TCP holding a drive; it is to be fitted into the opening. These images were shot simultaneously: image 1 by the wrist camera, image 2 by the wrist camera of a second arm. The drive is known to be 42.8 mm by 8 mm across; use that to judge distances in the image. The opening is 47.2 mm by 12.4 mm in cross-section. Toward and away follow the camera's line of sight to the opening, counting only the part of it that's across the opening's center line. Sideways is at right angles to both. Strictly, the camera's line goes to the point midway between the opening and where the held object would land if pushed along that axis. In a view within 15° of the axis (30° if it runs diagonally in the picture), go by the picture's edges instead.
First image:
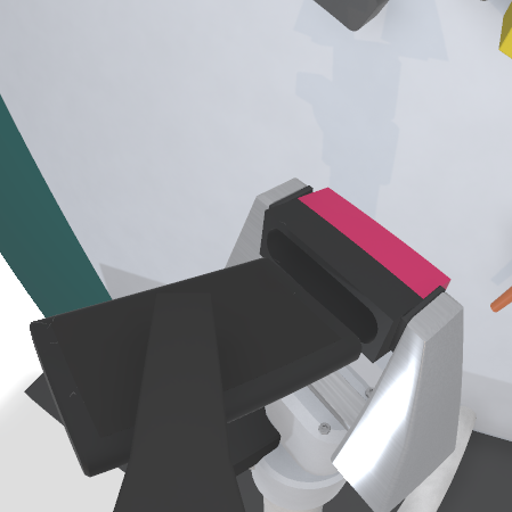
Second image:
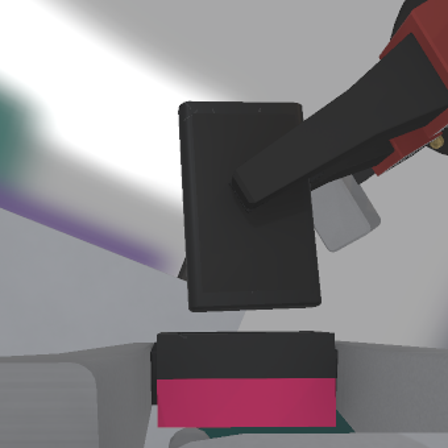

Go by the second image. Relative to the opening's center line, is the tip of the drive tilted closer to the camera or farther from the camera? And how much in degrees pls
6° closer

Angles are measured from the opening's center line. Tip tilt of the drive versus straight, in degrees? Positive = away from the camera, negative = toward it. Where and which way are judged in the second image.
-6°
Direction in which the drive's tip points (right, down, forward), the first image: [0.88, -0.22, 0.43]
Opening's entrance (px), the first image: x=317, y=282
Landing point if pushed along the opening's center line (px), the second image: x=255, y=332
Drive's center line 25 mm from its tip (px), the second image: x=249, y=233
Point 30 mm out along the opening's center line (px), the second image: x=240, y=239
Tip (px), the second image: x=255, y=308
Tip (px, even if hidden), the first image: x=308, y=304
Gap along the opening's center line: 7.6 mm
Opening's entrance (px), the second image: x=240, y=332

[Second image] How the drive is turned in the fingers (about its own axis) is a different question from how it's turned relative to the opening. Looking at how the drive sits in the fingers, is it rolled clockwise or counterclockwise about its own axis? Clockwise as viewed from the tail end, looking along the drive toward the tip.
Counterclockwise
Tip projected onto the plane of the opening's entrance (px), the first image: x=328, y=293
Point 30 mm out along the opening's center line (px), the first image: x=230, y=326

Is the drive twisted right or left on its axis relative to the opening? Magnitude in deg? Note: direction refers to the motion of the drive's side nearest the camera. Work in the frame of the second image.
5° right

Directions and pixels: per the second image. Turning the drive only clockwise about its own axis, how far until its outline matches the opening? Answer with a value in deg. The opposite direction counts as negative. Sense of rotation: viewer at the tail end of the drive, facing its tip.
5
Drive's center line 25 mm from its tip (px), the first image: x=231, y=333

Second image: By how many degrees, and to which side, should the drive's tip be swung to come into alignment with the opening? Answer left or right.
4 degrees, left

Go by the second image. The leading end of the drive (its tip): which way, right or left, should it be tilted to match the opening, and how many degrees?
Left, 4°

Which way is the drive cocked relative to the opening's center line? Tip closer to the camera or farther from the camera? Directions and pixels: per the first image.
Farther
